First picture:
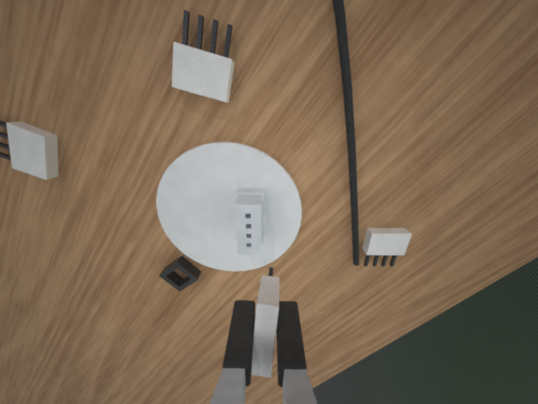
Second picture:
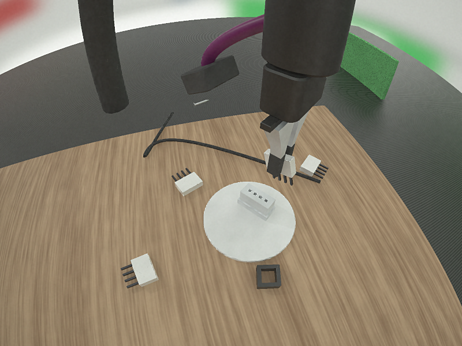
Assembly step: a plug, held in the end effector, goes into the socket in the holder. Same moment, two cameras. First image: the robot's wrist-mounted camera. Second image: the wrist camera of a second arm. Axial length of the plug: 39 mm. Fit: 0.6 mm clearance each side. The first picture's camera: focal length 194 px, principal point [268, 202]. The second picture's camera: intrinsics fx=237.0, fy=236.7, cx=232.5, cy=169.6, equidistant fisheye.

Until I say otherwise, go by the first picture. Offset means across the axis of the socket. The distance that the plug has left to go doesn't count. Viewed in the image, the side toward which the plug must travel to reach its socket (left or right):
Left
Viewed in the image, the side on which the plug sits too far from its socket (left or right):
Right
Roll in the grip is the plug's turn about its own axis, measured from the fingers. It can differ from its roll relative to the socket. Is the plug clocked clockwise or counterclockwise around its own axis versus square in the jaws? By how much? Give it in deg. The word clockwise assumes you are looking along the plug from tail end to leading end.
Clockwise, 4°
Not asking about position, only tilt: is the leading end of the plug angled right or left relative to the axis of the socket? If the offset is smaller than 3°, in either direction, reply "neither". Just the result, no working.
Right
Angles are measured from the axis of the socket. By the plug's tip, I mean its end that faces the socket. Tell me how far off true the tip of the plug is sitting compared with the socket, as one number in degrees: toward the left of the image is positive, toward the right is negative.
-5°
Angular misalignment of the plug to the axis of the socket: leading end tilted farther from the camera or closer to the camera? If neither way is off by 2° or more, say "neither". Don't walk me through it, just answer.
Farther
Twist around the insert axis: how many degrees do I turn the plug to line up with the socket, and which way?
4°, counterclockwise
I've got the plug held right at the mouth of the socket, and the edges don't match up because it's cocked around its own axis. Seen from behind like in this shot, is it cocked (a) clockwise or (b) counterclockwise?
a
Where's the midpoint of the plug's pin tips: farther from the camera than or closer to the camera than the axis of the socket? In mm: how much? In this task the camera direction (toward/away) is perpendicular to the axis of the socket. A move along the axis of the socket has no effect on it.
Farther, 19.7 mm
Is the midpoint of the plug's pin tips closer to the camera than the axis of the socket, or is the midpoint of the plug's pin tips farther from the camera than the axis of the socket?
Farther
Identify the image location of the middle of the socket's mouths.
[248, 231]
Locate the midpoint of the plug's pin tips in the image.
[269, 287]
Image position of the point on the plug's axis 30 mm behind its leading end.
[265, 325]
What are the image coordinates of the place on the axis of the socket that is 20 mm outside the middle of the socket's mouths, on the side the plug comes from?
[245, 250]
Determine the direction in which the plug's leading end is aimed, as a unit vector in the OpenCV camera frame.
[0.06, -0.14, 0.99]
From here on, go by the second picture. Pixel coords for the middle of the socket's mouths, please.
[257, 195]
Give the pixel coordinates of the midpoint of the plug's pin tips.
[282, 181]
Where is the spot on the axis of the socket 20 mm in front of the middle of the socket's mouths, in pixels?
[259, 185]
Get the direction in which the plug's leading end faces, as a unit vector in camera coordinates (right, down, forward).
[0.25, 0.74, 0.63]
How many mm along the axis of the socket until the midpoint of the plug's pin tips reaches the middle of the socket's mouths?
29.1 mm
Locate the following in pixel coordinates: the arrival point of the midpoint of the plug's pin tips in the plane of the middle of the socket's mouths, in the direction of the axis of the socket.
[278, 196]
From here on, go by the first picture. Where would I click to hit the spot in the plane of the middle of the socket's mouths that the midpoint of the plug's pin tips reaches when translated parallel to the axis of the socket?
[269, 255]
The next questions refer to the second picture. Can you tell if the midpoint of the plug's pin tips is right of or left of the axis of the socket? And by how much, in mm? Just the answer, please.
Right, 25.0 mm
